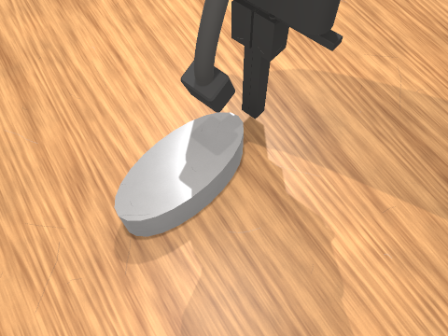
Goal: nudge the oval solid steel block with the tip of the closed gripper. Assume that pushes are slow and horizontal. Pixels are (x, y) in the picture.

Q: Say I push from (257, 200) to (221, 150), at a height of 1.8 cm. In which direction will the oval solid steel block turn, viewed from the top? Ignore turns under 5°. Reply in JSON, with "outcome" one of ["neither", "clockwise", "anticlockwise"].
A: {"outcome": "anticlockwise"}
